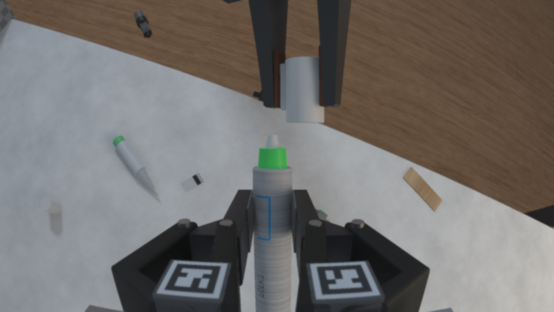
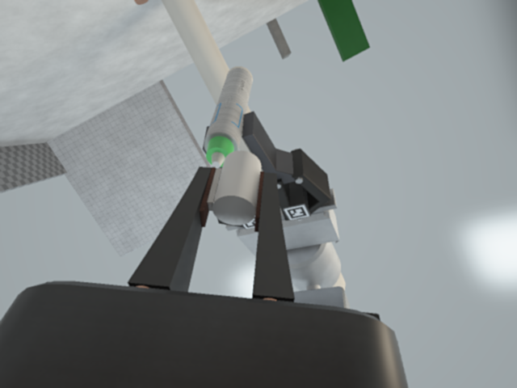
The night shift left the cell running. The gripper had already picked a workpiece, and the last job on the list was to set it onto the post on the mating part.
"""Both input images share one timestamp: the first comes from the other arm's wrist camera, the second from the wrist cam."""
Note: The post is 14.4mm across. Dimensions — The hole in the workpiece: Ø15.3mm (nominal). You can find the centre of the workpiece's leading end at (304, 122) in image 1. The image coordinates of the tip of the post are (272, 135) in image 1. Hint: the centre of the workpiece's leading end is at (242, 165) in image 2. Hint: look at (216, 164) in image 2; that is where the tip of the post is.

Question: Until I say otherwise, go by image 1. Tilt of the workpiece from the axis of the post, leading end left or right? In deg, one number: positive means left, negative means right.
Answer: -0.5
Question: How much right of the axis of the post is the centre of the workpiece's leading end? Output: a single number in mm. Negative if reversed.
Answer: 16
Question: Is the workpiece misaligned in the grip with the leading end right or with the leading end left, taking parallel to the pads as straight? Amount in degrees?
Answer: right, 0.4 degrees
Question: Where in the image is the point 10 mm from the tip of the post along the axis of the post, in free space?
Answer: (272, 114)
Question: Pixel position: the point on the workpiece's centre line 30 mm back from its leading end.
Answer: (304, 61)
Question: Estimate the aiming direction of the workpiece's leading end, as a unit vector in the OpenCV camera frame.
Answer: [0.01, 1.00, 0.09]
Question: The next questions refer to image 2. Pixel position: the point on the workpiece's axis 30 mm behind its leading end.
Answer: (233, 210)
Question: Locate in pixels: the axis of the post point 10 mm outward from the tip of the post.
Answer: (212, 177)
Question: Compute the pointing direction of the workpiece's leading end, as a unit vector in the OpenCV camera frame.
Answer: [0.08, -0.70, 0.71]
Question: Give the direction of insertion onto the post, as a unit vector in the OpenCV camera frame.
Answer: [0.08, -0.70, 0.71]
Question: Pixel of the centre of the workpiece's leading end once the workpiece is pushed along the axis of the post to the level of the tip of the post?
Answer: (243, 157)
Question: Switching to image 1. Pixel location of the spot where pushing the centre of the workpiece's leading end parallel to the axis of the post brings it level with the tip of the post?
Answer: (304, 135)
